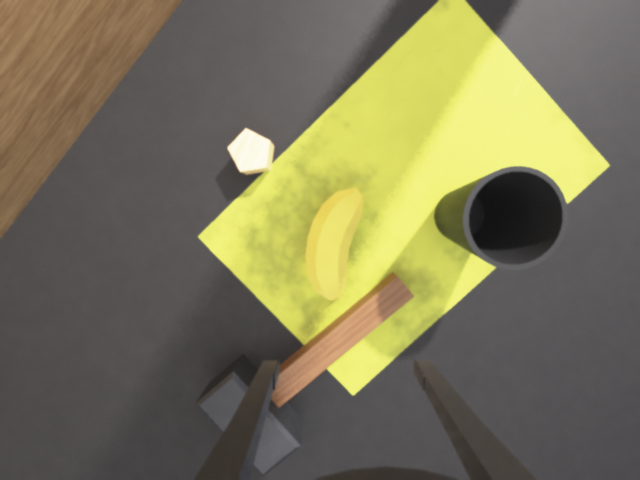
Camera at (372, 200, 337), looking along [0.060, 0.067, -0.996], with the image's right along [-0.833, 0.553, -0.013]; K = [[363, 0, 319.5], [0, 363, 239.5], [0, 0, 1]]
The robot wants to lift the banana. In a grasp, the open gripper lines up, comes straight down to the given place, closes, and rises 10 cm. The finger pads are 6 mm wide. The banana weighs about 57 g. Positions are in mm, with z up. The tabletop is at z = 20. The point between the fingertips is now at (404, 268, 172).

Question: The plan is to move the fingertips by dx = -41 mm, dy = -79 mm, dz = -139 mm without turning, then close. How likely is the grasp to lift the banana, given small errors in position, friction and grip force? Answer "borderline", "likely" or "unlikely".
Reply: unlikely

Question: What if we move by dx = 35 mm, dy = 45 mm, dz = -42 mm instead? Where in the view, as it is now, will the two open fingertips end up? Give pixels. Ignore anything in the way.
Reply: (282, 425) and (387, 426)

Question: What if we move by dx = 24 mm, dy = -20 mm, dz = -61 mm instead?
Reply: (243, 319) and (342, 319)

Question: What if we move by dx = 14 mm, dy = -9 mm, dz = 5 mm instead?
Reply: (242, 370) and (380, 370)
